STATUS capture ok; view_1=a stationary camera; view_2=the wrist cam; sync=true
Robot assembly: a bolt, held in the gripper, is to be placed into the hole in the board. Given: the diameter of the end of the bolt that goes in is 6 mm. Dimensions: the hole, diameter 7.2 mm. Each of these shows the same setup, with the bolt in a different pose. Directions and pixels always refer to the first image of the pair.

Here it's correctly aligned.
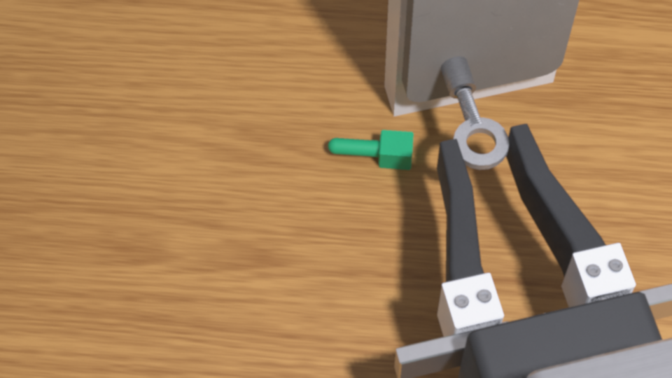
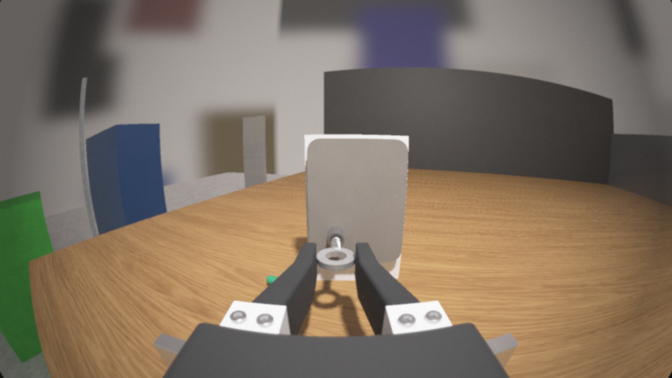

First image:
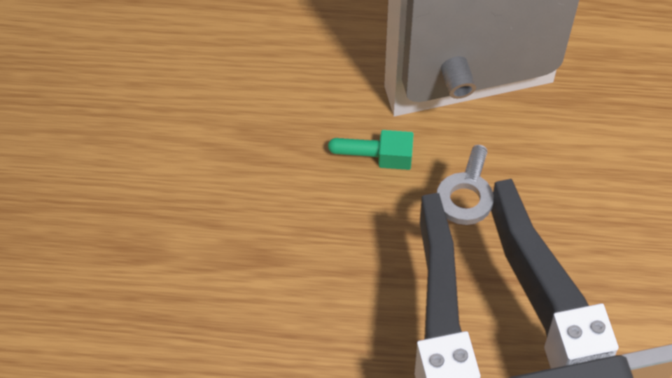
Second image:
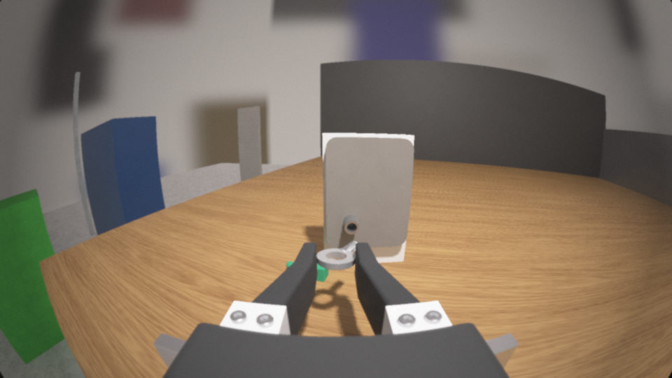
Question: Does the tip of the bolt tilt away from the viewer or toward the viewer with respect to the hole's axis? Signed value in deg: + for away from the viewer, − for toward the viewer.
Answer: 15
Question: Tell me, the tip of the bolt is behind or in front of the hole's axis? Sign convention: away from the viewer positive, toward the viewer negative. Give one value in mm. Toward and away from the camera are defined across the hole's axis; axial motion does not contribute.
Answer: 1
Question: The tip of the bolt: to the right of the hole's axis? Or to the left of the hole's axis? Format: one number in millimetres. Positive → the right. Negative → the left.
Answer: -1
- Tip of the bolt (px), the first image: (480, 149)
